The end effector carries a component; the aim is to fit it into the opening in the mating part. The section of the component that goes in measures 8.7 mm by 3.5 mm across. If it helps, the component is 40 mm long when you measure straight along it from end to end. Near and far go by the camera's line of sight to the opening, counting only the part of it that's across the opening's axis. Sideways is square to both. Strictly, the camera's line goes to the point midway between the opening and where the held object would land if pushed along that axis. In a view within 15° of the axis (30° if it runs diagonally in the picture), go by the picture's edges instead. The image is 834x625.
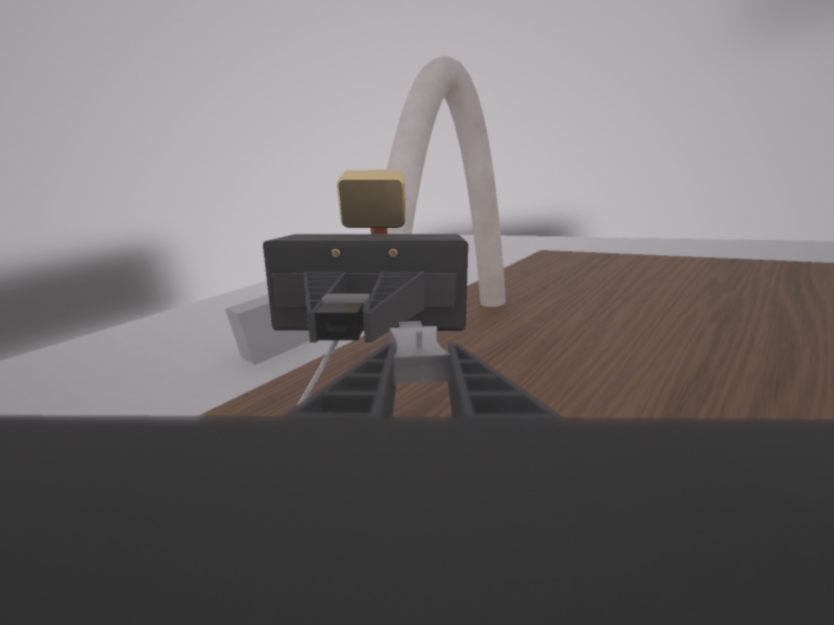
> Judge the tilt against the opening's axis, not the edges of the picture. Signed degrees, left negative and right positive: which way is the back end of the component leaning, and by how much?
+7°
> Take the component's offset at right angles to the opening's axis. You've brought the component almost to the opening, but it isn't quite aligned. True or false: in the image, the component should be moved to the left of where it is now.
True
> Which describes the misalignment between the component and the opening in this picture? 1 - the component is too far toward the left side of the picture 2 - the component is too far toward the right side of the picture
2
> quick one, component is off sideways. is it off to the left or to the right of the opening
to the right
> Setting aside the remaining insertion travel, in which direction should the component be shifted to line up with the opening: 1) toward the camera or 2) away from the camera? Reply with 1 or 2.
2
